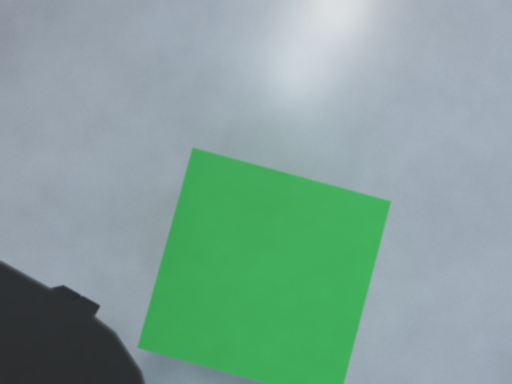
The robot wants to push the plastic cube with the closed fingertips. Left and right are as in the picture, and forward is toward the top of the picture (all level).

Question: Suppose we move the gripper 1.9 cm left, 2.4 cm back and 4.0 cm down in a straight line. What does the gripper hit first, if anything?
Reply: Nothing
